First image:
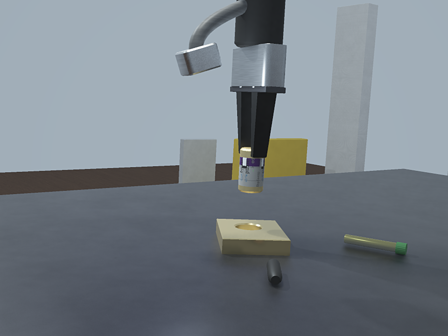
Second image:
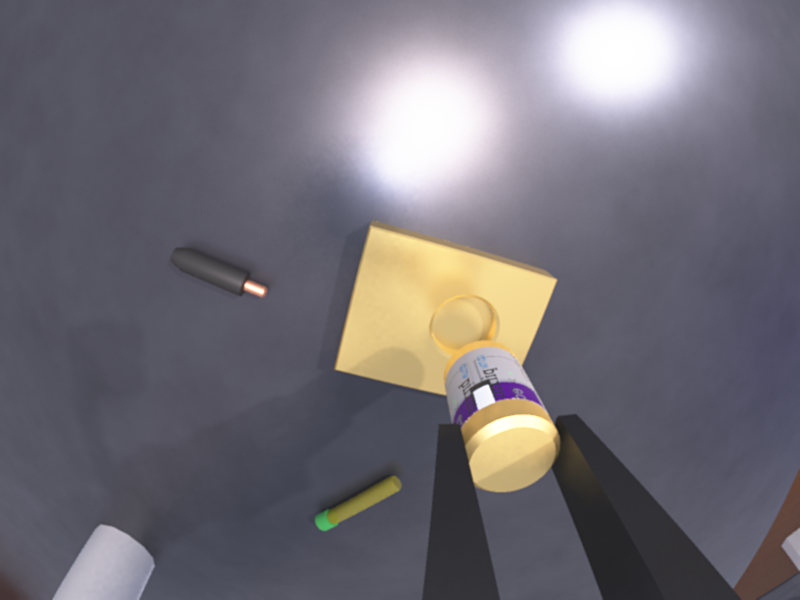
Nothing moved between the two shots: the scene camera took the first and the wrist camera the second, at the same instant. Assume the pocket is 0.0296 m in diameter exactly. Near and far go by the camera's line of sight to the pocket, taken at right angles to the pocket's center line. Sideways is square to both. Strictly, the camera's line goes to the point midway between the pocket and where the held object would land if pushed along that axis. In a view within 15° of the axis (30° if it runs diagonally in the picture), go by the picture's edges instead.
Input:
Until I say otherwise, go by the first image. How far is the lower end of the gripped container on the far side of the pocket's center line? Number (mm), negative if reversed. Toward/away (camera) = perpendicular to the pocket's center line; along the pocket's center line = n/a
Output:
-0.6

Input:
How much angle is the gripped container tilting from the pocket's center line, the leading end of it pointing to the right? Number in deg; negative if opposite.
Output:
0

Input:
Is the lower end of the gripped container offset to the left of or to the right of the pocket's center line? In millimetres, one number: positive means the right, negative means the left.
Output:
-0.2
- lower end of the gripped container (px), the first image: [250, 191]
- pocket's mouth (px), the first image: [248, 226]
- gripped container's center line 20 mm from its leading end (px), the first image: [251, 173]
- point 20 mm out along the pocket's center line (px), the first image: [249, 208]
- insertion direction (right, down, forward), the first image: [-0.05, 0.99, 0.13]
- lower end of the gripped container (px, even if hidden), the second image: [480, 372]
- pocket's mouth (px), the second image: [464, 328]
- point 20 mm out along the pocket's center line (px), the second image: [472, 348]
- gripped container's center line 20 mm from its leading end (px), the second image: [492, 403]
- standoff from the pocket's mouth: 39.9 mm
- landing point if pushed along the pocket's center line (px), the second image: [464, 327]
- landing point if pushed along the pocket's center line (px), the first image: [248, 226]

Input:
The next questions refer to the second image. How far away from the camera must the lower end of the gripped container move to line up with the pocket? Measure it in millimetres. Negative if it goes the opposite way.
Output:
0.6
